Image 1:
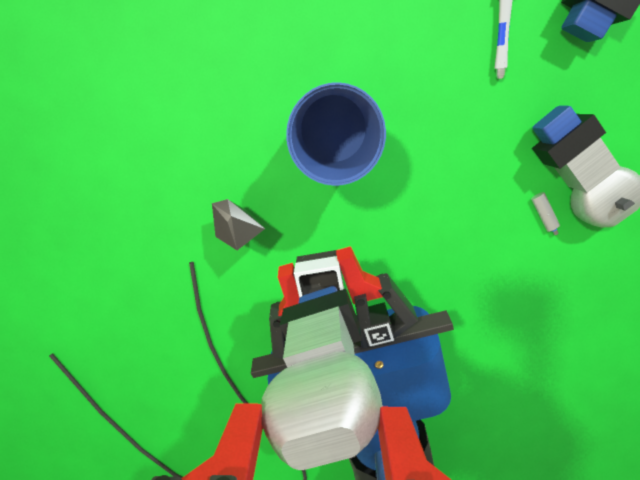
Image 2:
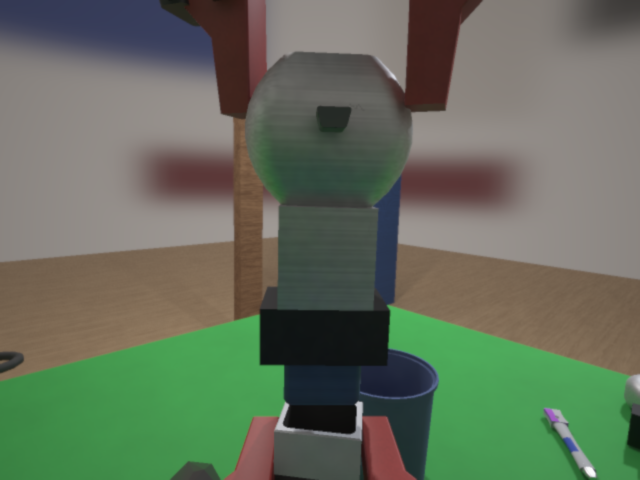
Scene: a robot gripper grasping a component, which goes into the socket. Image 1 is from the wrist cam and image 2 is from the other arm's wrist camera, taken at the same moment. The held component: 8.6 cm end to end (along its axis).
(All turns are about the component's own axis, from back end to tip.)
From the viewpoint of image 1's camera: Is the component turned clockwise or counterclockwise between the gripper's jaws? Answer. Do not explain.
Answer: counterclockwise
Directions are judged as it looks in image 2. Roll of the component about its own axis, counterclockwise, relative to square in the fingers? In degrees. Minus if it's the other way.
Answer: 21
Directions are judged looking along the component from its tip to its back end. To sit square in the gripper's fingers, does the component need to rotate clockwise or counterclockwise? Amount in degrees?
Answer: counterclockwise, 21°
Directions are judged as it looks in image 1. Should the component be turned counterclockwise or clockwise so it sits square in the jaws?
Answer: clockwise
